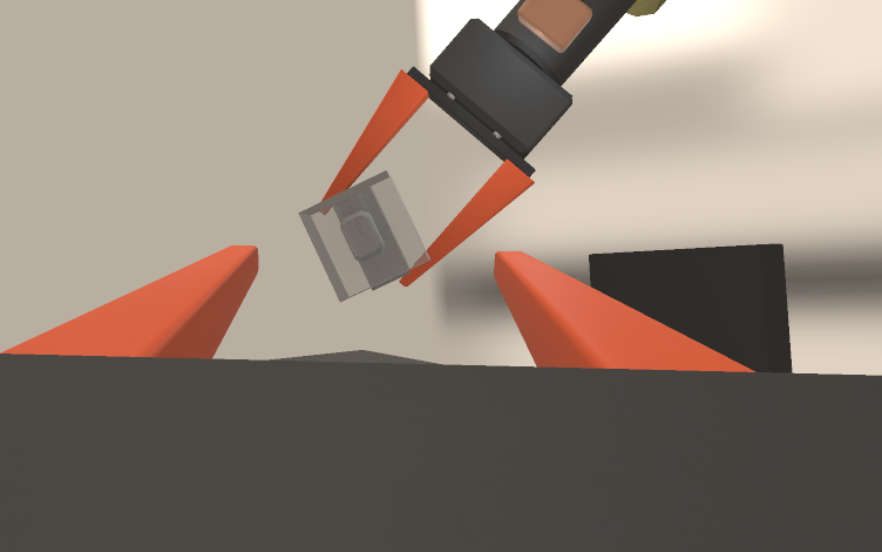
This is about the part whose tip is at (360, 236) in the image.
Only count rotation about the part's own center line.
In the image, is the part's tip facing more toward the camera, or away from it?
toward
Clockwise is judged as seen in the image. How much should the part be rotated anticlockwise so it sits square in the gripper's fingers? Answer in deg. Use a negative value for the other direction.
23
